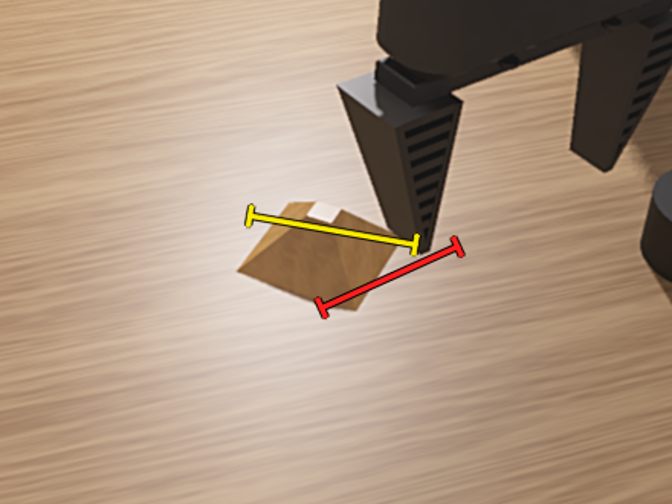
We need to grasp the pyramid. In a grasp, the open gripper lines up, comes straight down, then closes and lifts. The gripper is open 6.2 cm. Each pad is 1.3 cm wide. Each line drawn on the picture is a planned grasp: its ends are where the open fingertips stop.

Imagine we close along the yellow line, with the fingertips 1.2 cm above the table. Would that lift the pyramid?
No
